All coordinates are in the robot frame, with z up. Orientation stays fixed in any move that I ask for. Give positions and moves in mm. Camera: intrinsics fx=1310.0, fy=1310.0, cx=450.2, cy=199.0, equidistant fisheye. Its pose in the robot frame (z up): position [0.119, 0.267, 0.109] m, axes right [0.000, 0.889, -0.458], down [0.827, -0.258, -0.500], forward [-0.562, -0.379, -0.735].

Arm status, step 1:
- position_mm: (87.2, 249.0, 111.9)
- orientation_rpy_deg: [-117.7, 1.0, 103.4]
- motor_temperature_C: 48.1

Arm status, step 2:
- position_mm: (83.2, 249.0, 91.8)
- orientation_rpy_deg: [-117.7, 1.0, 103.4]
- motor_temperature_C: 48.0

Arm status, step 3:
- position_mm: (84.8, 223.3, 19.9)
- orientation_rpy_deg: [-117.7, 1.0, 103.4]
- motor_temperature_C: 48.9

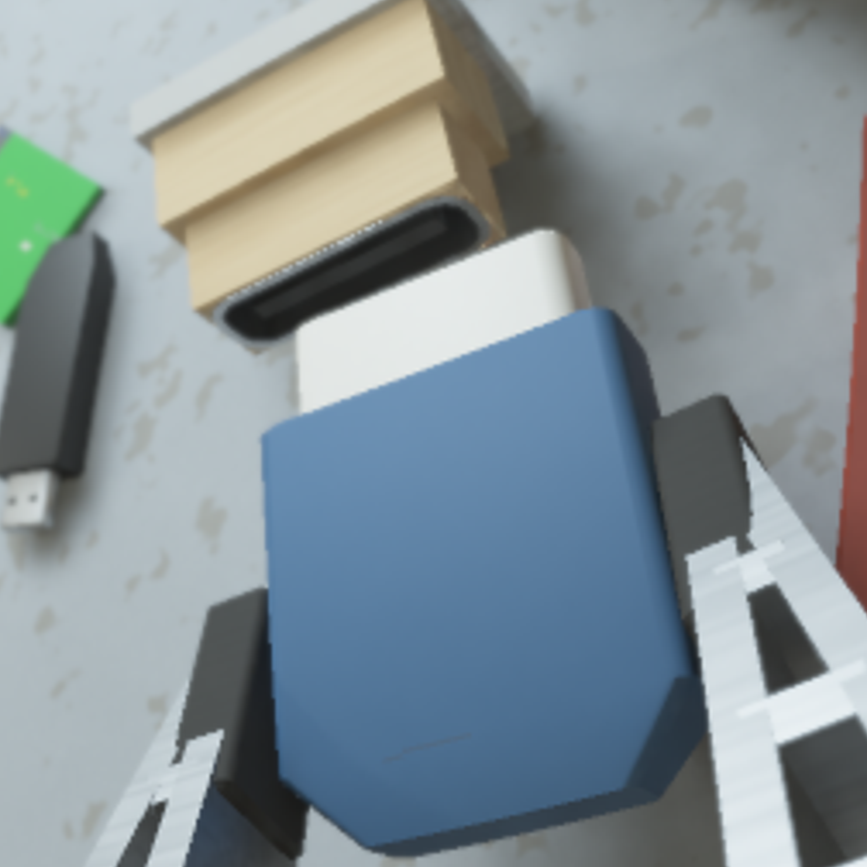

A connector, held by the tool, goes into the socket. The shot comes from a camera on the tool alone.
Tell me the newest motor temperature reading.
48.9 C

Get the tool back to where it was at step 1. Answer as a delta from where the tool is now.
(2.4, 25.7, 92.0)
